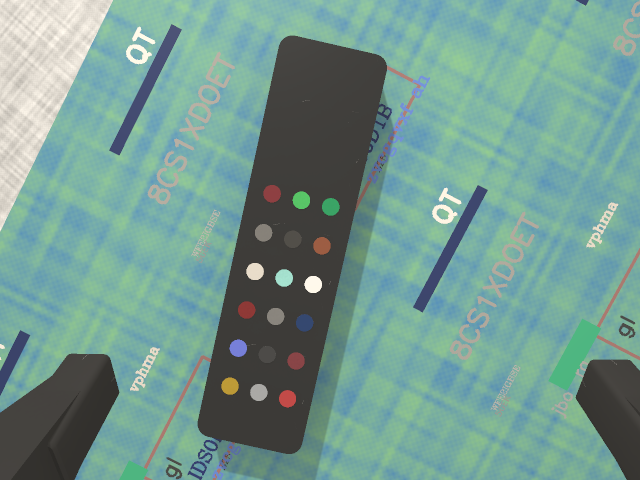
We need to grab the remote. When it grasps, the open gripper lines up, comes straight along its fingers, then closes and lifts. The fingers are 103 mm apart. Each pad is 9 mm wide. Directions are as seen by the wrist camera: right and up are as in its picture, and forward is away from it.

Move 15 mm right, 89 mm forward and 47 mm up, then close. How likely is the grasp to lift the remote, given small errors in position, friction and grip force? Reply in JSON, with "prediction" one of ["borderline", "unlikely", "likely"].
{"prediction": "borderline"}
